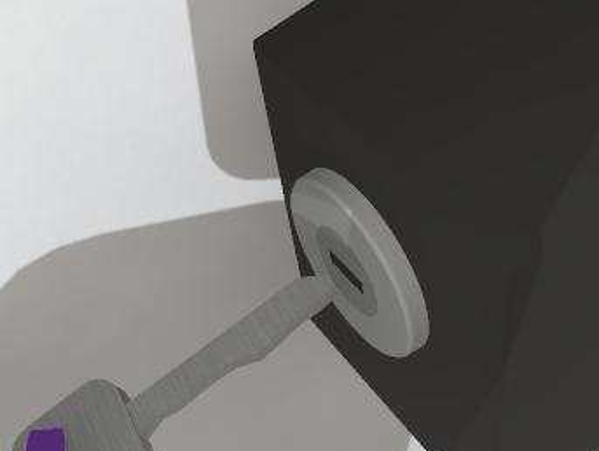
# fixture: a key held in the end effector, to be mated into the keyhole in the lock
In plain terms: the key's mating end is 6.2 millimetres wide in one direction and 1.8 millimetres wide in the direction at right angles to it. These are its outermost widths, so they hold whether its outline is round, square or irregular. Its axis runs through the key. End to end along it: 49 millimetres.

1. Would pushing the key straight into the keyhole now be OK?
No. Swing the key's tail end 4° toward the top of the picture and 18° nearer to the camera, pivoting on its leading end. Then slide it straight in.
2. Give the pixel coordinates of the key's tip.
(334, 283)
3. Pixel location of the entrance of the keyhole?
(346, 271)
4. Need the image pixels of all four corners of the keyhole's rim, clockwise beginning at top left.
(329, 248), (362, 282), (363, 295), (331, 261)
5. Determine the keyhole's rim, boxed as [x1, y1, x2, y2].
[329, 248, 363, 295]
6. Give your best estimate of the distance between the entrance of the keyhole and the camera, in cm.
11.2 cm
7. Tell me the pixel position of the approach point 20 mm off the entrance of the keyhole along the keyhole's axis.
(198, 364)
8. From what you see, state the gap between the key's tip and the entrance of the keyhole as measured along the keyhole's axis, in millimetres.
1.9 mm
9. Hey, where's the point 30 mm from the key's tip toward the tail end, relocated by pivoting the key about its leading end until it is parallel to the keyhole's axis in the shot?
(115, 420)
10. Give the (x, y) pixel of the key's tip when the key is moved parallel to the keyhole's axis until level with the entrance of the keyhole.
(349, 274)
